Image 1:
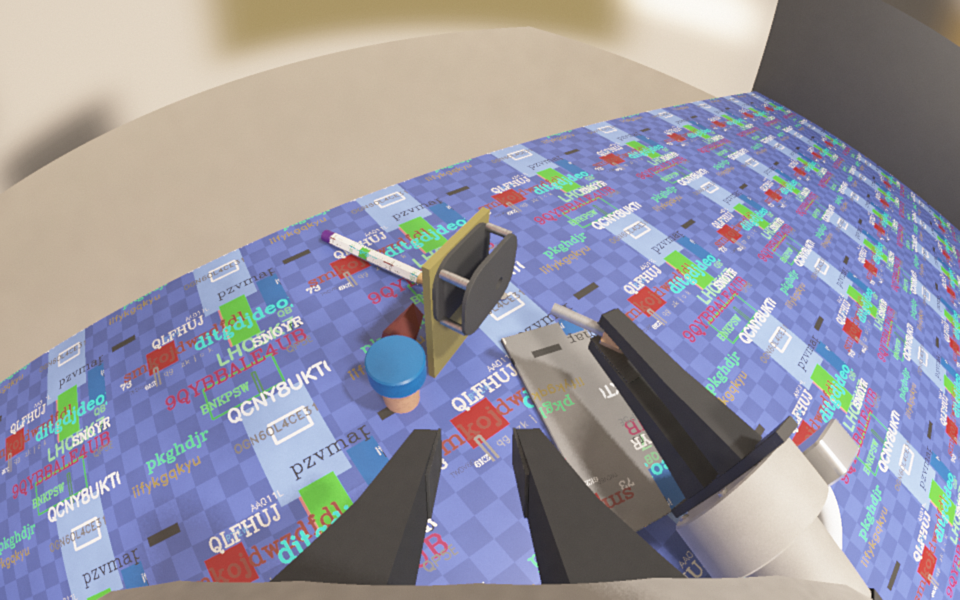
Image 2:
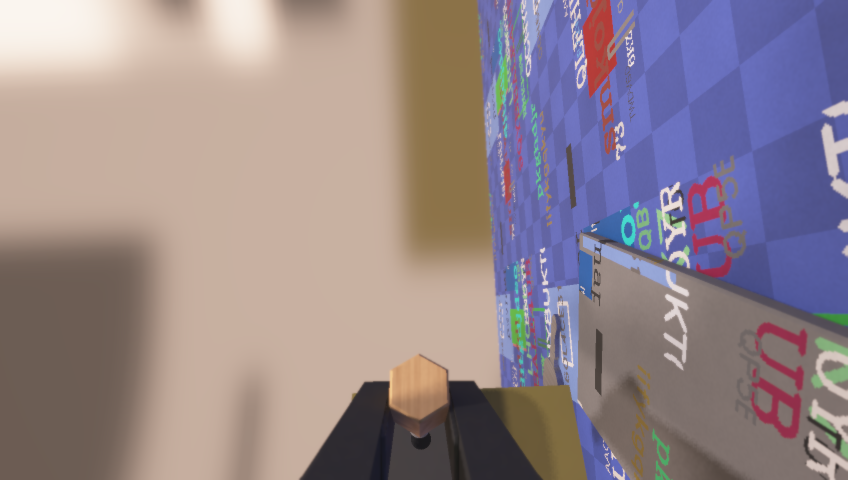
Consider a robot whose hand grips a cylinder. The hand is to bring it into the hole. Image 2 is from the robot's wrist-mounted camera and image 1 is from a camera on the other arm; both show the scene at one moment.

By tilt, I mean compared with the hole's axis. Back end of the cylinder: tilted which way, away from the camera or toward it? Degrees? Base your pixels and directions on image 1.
Away from the camera, 1.7°
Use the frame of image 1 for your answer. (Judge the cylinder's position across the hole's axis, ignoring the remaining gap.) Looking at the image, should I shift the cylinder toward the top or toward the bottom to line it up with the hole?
Shift it toward the top of the image.
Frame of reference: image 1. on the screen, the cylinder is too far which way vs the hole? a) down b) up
a
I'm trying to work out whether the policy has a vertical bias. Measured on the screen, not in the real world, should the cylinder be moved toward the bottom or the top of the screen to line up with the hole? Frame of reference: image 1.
Top
